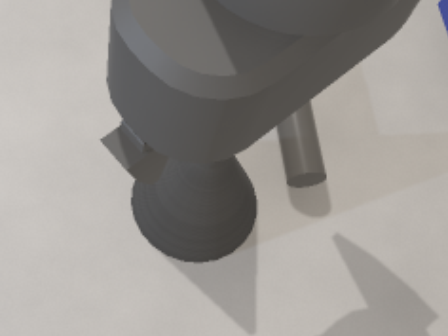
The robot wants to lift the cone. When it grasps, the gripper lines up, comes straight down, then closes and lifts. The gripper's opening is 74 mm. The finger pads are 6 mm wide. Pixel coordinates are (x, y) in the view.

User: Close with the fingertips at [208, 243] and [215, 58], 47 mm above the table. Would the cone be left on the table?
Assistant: No
